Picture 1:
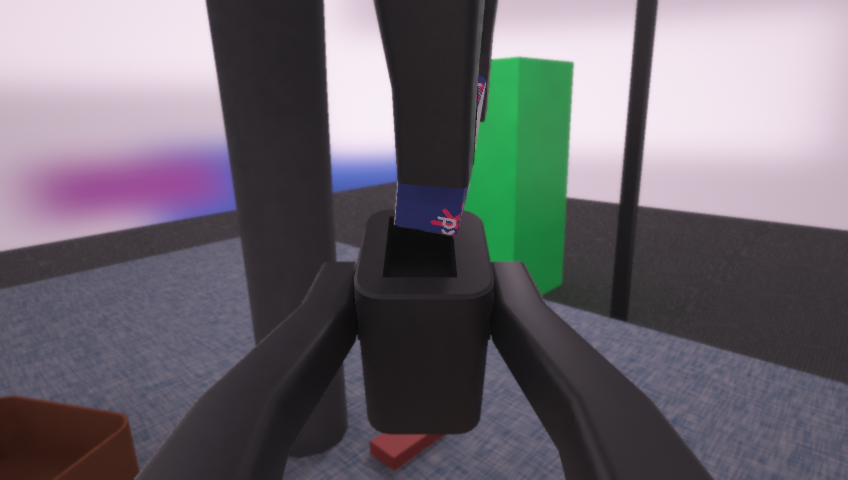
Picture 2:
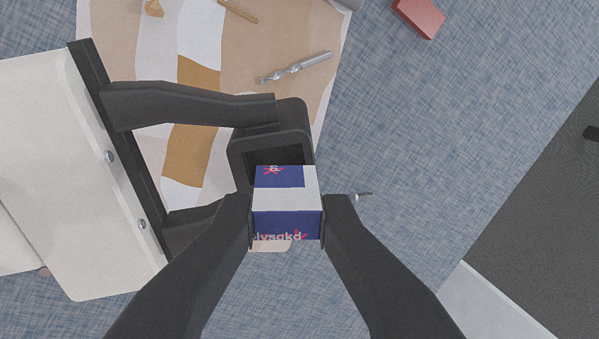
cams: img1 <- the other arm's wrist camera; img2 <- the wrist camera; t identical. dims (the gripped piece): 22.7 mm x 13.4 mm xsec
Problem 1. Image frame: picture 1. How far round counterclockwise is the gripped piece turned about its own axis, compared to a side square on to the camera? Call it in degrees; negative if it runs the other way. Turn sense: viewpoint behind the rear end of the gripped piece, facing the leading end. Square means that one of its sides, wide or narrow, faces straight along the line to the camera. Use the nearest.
-6

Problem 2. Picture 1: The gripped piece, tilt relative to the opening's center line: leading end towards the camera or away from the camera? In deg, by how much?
0°

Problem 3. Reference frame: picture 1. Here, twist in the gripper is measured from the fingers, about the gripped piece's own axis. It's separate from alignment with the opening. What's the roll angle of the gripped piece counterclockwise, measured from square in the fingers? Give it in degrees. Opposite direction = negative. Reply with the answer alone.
0

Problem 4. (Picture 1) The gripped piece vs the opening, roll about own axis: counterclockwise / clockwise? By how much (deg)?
clockwise, 11°

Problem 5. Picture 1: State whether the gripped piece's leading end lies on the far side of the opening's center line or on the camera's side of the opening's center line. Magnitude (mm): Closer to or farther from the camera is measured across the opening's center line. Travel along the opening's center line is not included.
far side, 4.0 mm

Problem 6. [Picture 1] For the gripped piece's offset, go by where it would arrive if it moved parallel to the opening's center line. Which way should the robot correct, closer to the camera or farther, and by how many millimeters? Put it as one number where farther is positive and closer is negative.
-4.0 mm

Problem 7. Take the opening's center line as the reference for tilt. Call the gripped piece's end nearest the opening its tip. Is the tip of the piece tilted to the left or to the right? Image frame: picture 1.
The tip is tilted to the left.

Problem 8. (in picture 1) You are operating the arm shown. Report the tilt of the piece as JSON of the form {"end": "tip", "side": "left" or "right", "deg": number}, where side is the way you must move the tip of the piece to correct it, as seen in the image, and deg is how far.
{"end": "tip", "side": "right", "deg": 5}
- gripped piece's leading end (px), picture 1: (434,207)
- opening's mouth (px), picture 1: (420,243)
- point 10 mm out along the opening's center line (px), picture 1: (420,206)
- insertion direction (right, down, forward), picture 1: [0.00, 0.83, 0.55]
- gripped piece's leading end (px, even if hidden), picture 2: (285,178)
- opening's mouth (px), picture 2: (275,164)
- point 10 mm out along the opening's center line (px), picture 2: (274,176)
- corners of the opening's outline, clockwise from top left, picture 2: (240,152), (301,142), (307,176), (249,185)
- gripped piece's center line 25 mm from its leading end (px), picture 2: (286,220)
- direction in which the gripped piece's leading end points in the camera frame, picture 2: [-0.05, -0.55, 0.83]
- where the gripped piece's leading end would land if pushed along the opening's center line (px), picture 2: (286,169)
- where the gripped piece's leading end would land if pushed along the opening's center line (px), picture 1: (433,234)

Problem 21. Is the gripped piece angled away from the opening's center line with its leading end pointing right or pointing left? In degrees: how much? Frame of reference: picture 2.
left, 1°
